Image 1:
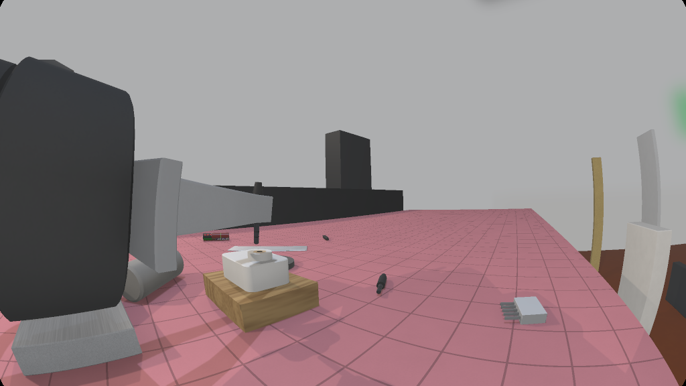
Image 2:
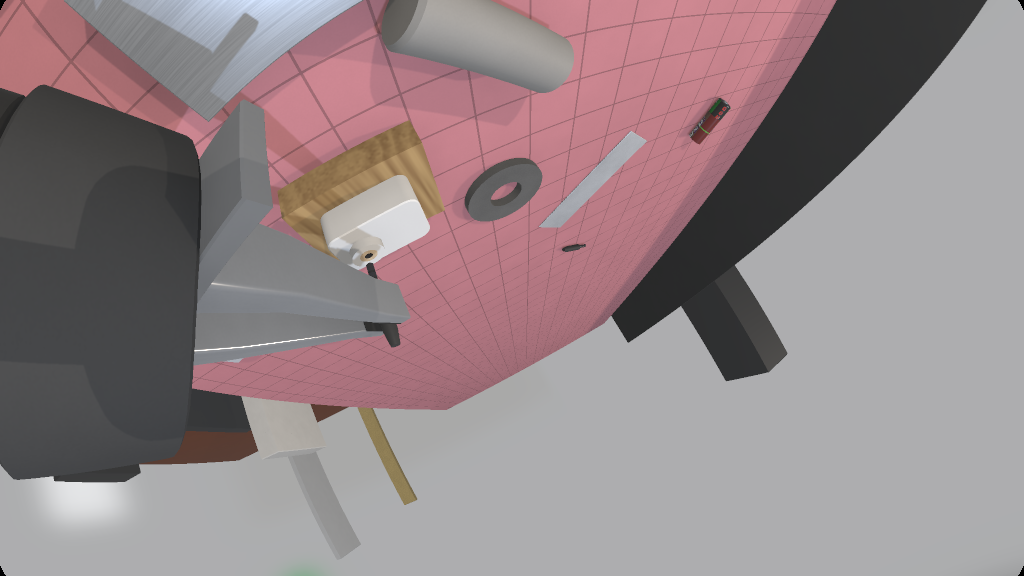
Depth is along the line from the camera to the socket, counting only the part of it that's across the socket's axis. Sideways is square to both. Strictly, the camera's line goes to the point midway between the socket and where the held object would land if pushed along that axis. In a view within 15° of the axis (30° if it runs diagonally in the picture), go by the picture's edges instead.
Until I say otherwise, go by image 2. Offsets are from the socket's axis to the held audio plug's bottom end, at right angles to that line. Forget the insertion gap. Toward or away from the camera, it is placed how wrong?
Too much toward the camera
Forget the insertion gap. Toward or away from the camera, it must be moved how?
Away from the camera
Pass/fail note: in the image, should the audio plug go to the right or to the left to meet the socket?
To the right
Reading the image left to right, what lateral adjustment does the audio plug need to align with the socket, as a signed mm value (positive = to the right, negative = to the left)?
+1.2 mm
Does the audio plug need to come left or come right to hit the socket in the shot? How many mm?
Right, 1.2 mm
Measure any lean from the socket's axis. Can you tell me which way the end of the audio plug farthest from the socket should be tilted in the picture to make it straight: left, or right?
Right
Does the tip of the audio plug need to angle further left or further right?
Further left
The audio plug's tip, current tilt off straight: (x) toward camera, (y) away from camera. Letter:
x
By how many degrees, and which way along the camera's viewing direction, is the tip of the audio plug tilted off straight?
3° toward the camera
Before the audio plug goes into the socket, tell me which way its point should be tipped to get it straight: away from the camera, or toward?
Away
